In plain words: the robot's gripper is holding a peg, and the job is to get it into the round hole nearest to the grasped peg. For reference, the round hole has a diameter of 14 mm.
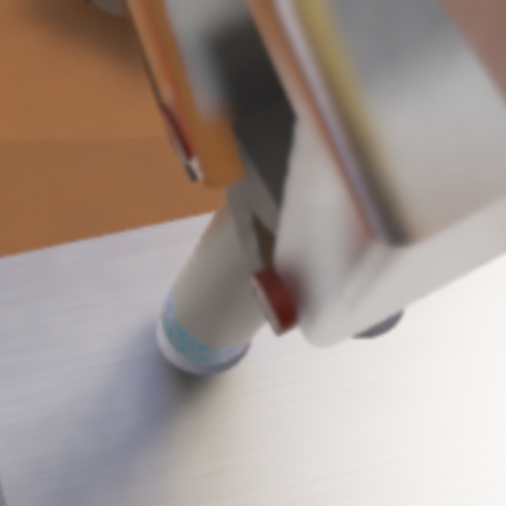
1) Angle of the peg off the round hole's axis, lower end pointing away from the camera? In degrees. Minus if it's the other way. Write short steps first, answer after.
Lower end at (207, 317)
20 mm back along its center line: (240, 274)
If it were straight, that would be at (222, 235)
The difference has a component of 31.6 px towards the camera
At about 6.74 px/mm, that's 31.6 / 6.74 = 4.7 mm
Its rear end leans asin(4.7 / 20) = 14° that way, so its lower end points away from the camera
Final answer: +14
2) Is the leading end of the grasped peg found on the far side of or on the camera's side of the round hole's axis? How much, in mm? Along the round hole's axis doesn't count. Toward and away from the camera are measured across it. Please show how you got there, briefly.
Lower end at (207, 317), round hole at (204, 331)
Gap along the axis ≈ 4.1 mm
Pushed straight in, it lands at (204, 332)
Its miss has a component of 0.2 px towards the camera
Scale that way ≈ 6.06 px/mm
Offset = 0.2 / 6.06 = 0.0 mm
Final answer: 0.0 mm
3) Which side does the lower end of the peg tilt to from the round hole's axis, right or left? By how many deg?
Left, 9 deg
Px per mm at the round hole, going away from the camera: 6.1
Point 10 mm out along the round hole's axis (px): (211, 294)
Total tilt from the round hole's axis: 16 deg
